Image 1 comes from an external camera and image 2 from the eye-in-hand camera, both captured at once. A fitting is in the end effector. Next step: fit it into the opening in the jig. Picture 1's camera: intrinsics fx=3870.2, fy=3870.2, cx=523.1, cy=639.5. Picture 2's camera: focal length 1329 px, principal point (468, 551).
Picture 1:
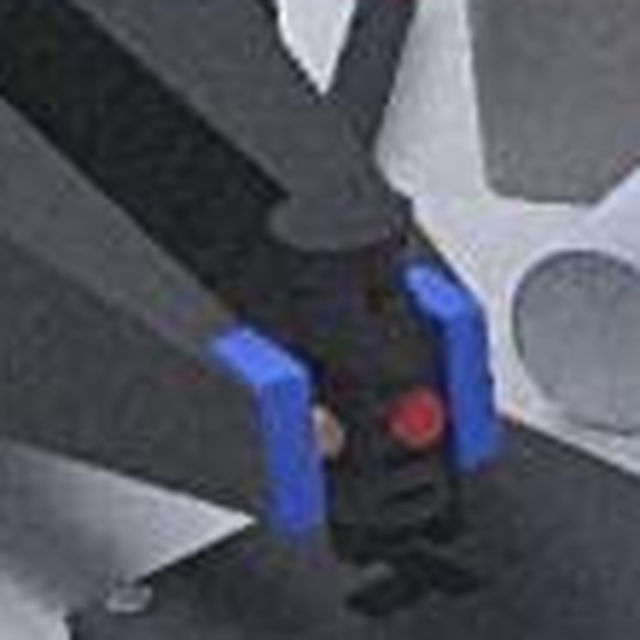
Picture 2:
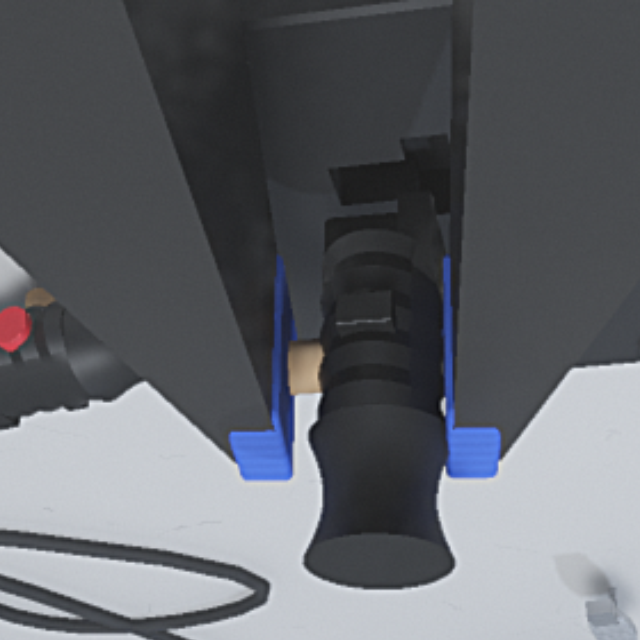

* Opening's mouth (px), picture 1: (403, 586)
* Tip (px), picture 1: (387, 541)
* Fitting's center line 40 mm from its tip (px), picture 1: (343, 219)
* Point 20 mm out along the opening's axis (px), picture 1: (384, 430)
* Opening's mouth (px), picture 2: (395, 181)
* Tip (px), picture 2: (384, 226)
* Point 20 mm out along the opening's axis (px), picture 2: (396, 333)
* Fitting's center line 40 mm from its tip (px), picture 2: (379, 559)
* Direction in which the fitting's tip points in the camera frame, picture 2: [-0.01, -0.93, 0.36]
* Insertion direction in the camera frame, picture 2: [-0.02, -0.93, 0.37]
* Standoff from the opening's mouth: 6.3 mm
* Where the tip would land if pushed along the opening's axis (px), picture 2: (384, 180)
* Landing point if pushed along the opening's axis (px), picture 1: (394, 589)

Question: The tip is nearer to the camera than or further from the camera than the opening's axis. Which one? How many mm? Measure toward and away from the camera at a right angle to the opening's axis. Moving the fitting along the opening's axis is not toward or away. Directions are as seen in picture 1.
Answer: Nearer, 0.5 mm

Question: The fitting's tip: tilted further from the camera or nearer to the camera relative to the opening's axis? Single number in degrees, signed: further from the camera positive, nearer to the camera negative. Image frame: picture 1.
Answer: 1

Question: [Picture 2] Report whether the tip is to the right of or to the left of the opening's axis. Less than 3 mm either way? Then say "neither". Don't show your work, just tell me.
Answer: neither

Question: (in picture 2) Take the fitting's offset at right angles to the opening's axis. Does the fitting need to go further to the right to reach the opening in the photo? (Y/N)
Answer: Y

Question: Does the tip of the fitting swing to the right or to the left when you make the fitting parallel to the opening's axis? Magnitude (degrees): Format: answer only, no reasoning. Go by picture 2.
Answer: Left, 1°
